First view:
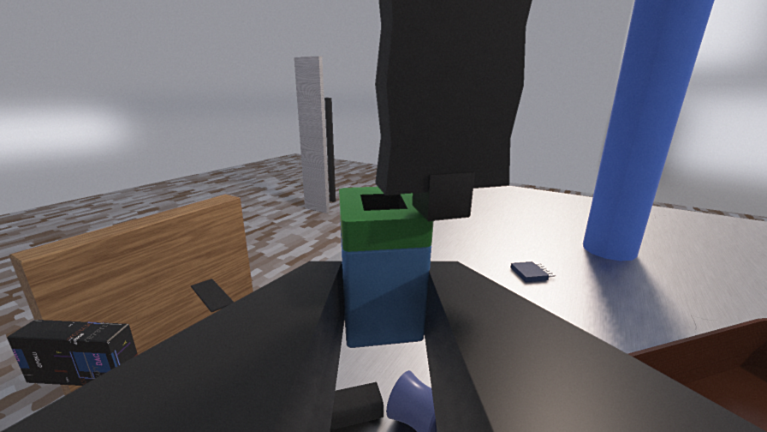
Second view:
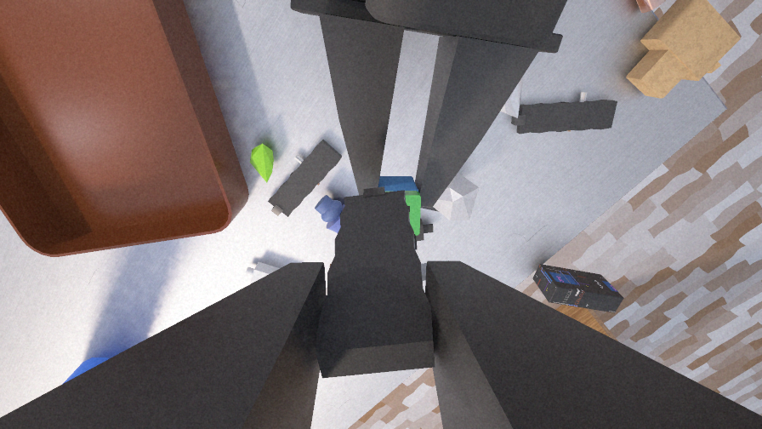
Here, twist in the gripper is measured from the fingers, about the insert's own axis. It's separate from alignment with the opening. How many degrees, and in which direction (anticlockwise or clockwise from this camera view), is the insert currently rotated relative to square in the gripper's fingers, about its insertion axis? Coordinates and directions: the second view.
6.7°, anticlockwise

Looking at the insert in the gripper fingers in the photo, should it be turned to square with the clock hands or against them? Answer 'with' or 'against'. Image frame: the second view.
with

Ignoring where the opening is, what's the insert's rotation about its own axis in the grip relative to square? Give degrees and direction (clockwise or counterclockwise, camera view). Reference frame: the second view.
6.7° counterclockwise

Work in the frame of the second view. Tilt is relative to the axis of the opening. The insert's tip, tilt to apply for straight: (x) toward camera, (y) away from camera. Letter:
y

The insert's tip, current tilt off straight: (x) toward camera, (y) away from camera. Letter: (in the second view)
x

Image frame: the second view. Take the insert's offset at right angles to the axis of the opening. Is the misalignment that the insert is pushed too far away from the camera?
No

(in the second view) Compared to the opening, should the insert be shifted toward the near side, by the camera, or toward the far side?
Toward the far side, 9 mm.

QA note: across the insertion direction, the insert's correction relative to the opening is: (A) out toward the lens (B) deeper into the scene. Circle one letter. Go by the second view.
B

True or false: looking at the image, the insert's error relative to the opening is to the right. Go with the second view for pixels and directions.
False

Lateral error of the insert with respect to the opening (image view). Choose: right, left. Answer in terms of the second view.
Left

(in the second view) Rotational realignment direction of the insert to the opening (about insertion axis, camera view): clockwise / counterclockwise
clockwise

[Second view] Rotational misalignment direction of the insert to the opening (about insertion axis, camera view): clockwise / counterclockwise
counterclockwise

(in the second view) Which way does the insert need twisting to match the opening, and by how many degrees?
Clockwise, 6.7°
